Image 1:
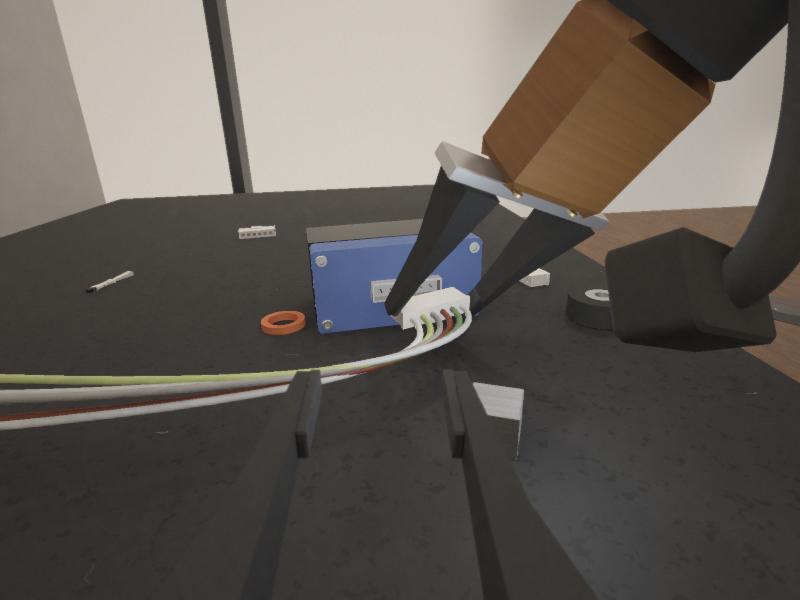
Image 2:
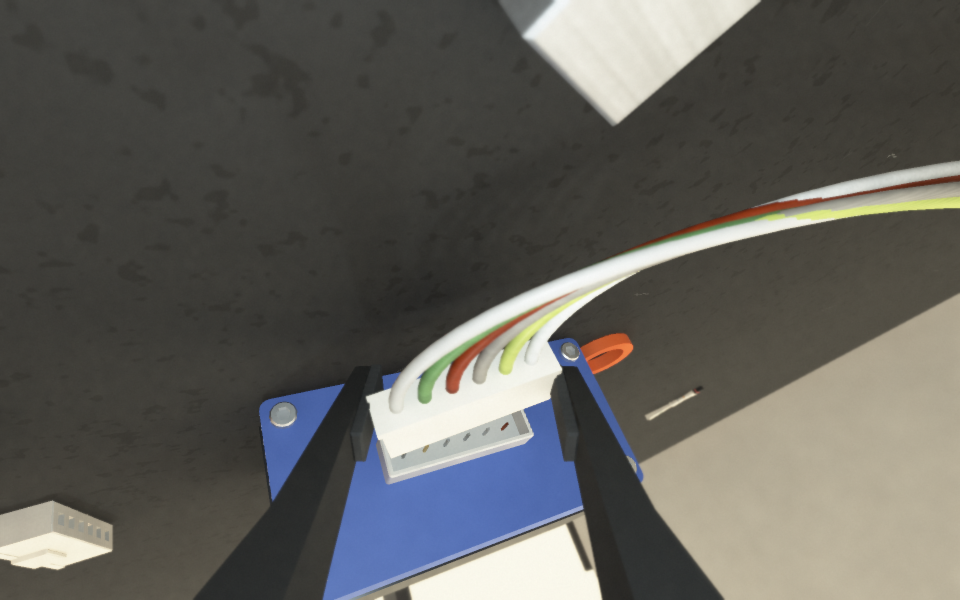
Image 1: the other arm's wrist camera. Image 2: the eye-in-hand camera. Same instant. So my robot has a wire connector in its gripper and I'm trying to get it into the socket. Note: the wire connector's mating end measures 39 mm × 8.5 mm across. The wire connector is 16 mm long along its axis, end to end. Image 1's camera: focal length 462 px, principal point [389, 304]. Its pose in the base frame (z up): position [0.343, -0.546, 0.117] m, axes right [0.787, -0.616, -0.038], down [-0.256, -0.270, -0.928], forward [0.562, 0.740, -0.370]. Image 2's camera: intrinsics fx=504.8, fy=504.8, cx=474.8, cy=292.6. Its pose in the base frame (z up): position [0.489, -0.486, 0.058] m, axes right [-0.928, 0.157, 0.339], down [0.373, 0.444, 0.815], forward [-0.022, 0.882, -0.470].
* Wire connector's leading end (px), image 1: [422, 300]
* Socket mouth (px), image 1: [407, 290]
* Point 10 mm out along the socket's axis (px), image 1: [411, 296]
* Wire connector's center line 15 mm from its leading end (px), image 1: [436, 312]
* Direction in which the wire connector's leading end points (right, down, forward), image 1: [-0.45, -0.40, 0.80]
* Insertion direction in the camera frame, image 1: [-0.19, -0.36, 0.91]
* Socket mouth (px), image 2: [460, 434]
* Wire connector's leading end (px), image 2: [466, 411]
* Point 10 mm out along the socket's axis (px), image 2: [470, 421]
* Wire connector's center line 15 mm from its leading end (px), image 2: [465, 384]
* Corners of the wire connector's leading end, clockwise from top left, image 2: [381, 424], [534, 369], [549, 399], [391, 458]
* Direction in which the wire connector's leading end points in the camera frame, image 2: [0.00, 0.58, 0.81]
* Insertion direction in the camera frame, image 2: [-0.28, 0.56, 0.78]
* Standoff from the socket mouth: 19 mm
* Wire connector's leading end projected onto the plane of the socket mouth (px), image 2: [447, 439]
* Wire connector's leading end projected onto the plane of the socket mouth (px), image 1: [413, 289]
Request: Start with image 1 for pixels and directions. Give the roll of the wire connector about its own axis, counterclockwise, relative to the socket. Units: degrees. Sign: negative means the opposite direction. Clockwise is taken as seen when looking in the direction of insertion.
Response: 1
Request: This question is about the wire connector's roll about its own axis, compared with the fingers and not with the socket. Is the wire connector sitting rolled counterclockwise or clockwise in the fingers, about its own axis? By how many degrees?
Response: Counterclockwise, 21°
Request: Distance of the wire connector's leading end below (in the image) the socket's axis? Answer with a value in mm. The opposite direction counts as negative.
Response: 0
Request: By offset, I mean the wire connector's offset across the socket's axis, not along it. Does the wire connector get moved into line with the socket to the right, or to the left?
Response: left
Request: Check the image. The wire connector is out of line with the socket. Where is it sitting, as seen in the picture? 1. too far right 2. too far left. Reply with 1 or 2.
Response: 1
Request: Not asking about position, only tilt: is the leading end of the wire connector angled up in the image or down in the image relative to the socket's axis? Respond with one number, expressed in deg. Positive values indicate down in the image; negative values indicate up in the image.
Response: -5
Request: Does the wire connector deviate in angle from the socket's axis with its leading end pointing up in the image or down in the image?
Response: Up
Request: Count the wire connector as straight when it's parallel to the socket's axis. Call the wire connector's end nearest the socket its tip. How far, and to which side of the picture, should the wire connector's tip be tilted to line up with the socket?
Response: 16° to the right
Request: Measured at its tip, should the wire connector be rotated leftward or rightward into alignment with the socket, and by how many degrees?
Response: Rightward, 16°
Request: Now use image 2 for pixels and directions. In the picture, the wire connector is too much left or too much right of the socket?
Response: Too much left
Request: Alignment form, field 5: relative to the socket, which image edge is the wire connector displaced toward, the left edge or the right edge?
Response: Left edge
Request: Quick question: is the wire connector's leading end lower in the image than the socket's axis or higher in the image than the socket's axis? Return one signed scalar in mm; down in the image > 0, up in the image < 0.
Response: 2
